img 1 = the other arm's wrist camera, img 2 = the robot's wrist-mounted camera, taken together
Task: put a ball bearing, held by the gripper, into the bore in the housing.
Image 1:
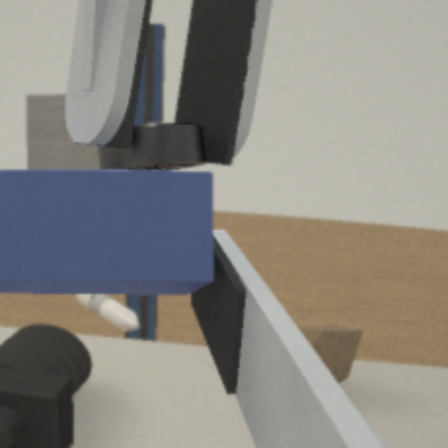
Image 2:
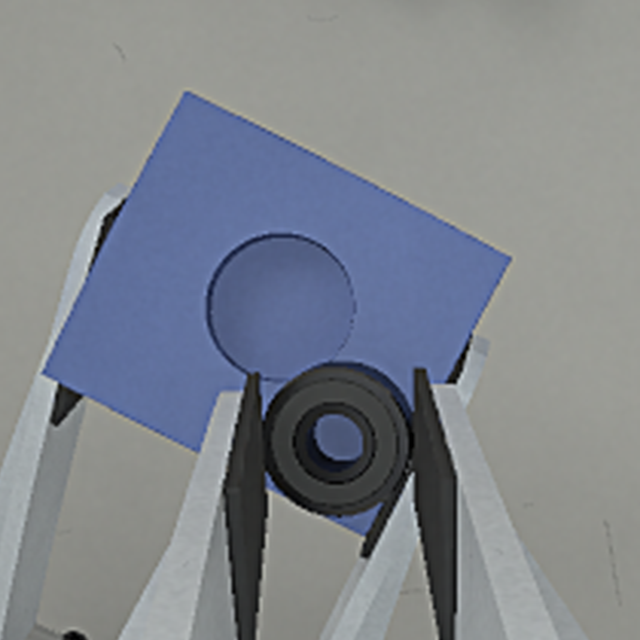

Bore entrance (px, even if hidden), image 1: (72, 195)
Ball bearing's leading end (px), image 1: (153, 168)
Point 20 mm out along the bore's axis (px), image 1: (75, 85)
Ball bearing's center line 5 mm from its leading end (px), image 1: (150, 137)
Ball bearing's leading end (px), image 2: (342, 433)
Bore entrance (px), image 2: (279, 307)
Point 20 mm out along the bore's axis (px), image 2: (269, 302)
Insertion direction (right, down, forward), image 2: [-0.12, -0.19, 0.98]
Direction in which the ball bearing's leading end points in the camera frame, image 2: [0.05, -0.27, 0.96]
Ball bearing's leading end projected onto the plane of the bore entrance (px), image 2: (342, 431)
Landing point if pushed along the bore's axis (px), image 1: (152, 184)
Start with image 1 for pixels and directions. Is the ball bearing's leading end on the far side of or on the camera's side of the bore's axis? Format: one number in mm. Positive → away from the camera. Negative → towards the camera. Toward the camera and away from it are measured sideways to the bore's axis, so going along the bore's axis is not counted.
-9.7
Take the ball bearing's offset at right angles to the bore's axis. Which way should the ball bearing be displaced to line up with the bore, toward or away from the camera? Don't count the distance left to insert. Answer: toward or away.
away
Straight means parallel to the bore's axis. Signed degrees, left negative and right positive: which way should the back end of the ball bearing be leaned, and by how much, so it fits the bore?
+6°
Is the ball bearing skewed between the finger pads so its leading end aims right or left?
Right
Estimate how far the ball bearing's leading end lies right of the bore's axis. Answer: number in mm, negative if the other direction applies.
13.3
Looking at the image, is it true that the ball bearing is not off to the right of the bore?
No
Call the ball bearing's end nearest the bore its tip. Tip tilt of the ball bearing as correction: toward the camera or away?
As correction, the tip should be tilted 9° toward the camera.
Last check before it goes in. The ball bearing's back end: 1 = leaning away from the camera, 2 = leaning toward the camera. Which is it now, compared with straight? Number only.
2
